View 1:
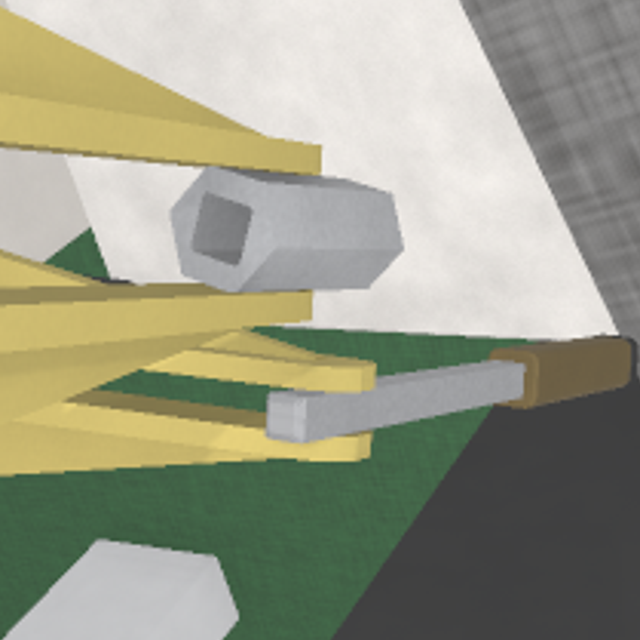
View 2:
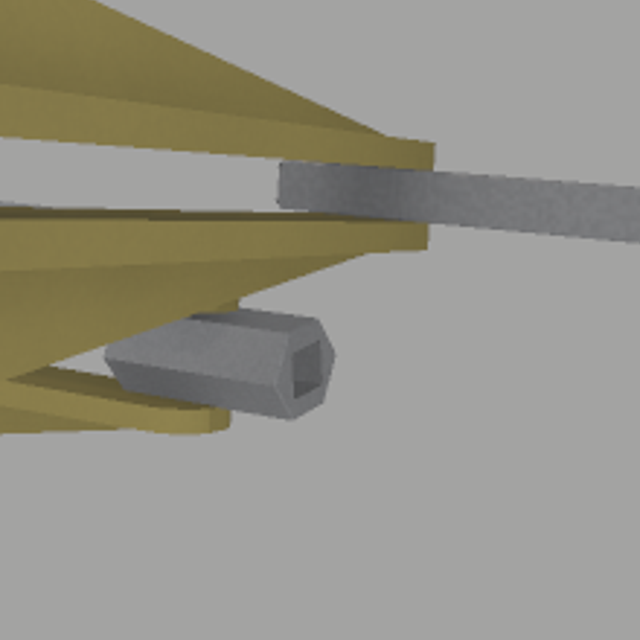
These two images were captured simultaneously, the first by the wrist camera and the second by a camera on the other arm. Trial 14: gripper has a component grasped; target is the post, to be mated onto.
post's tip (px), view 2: (287, 183)
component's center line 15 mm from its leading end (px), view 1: (294, 231)
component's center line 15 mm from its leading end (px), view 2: (220, 355)
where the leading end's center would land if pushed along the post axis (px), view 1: (368, 233)

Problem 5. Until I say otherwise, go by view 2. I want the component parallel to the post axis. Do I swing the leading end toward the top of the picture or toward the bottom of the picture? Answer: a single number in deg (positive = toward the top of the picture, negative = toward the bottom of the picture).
0
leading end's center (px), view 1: (357, 233)
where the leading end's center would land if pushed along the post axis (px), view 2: (323, 371)
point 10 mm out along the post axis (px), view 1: (236, 426)

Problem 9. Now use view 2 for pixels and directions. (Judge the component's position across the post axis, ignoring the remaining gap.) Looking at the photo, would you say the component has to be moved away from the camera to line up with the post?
No

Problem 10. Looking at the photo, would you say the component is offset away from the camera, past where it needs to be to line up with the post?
Yes

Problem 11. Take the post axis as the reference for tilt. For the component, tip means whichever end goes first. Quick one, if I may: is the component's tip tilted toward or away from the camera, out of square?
Toward

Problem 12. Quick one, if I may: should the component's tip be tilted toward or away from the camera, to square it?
Away

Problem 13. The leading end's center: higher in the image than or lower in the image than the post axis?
lower

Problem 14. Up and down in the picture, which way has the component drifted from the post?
Down
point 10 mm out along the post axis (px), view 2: (223, 178)

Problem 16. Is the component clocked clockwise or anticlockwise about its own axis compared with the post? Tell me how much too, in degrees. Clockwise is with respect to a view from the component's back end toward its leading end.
12° clockwise
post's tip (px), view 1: (280, 418)
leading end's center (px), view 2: (307, 369)
